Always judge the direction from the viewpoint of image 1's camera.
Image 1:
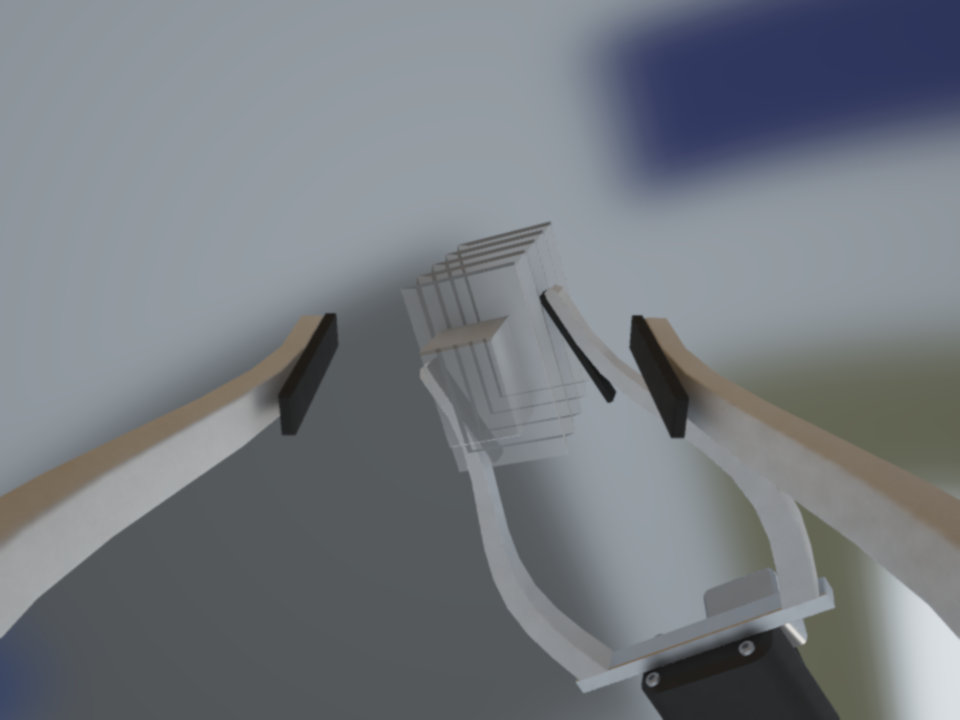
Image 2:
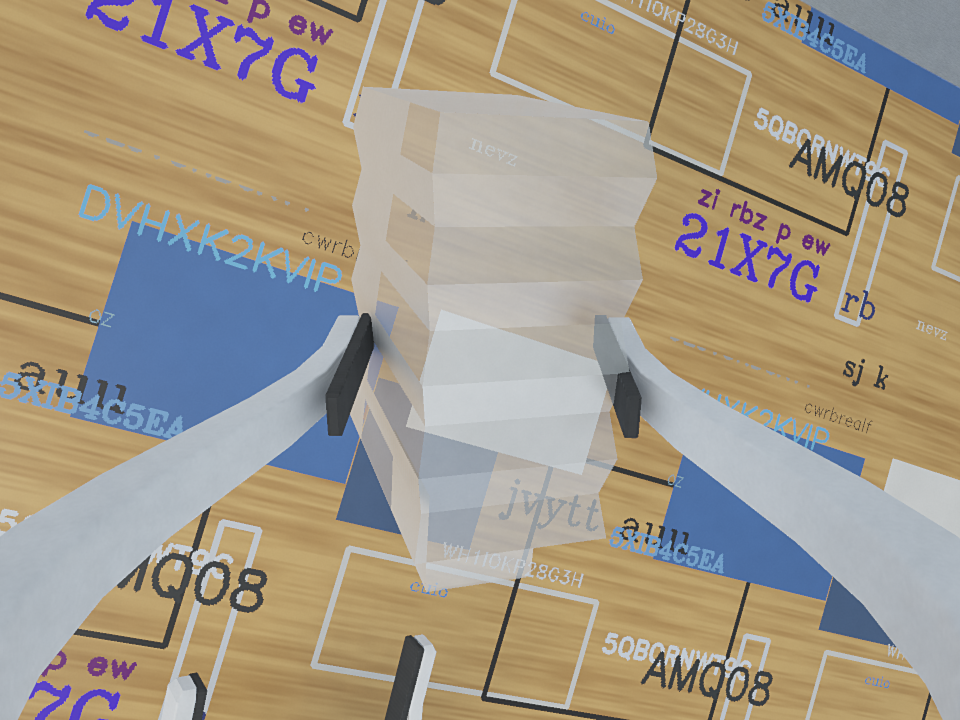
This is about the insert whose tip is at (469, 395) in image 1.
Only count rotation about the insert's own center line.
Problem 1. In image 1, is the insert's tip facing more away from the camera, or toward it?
Toward
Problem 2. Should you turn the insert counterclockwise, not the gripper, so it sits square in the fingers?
Yes
